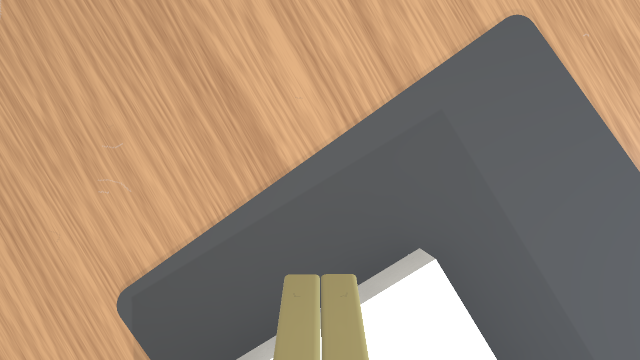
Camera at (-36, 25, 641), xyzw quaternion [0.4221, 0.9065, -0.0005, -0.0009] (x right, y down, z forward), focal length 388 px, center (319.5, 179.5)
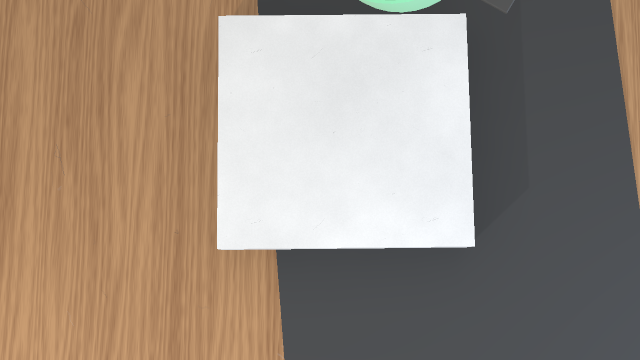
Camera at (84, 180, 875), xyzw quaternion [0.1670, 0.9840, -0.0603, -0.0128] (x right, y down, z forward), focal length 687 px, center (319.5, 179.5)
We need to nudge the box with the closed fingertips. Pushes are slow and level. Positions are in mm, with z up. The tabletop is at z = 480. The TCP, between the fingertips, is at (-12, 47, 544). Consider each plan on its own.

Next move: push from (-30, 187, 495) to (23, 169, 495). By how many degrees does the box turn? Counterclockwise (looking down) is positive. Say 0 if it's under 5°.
-18

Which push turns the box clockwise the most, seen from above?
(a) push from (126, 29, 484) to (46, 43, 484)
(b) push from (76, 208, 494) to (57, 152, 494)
(a)

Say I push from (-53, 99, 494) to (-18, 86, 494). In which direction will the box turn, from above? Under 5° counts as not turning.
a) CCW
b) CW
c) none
a

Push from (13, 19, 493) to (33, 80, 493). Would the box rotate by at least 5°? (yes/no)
no

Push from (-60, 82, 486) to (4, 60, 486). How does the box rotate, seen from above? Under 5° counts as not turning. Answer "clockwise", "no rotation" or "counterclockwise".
counterclockwise

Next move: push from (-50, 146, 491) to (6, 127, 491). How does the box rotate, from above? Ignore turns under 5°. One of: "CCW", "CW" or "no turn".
no turn

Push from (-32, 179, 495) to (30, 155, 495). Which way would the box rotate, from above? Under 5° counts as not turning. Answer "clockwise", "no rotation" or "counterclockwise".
clockwise

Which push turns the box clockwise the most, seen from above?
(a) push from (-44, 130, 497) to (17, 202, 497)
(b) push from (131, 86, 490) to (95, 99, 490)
(a)

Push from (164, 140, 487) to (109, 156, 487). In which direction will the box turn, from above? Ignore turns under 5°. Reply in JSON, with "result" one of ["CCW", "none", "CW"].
{"result": "CCW"}
